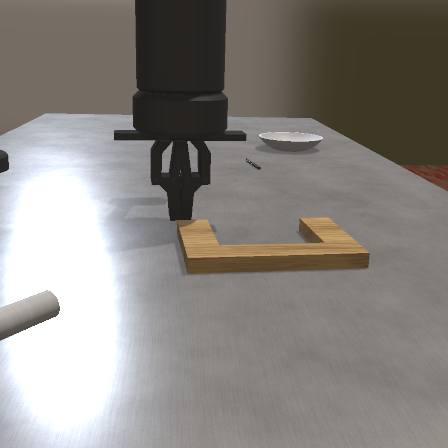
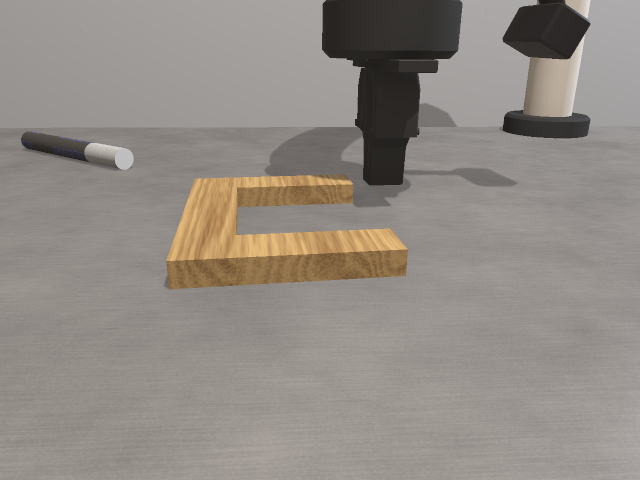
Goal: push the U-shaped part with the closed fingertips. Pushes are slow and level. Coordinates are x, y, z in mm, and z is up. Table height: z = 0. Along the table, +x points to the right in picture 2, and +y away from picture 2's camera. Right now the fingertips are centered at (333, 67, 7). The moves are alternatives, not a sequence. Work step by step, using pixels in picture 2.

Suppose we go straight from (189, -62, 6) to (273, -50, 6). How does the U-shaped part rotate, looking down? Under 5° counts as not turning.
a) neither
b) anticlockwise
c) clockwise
Center of mass: (259, 218)
Path: (63, 261) to (273, 251)
Looking along the push, its line passes 46 mm right of the center of mass.
Pushing on the right turns it counterclockwise.
Answer: b

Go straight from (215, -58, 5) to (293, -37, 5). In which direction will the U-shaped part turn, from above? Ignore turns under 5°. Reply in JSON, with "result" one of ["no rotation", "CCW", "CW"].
Center of mass: (259, 218)
Path: (132, 259) to (321, 242)
Looking along the push, its line passes 39 mm right of the center of mass.
Pushing on the right turns it counterclockwise.
Answer: {"result": "CCW"}

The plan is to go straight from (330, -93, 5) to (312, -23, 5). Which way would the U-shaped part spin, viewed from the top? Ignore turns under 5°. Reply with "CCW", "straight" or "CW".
Center of mass: (259, 218)
Path: (426, 299) to (361, 231)
Looking along the push, its line passes 45 mm right of the center of mass.
Pushing on the right turns it counterclockwise.
Answer: CCW

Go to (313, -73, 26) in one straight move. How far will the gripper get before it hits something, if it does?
Path of the gripper's tip: (382, 181) to (375, 224)
Height above the table: 7 mm to 26 mm
Nothing is in the way.
Answer: All the way
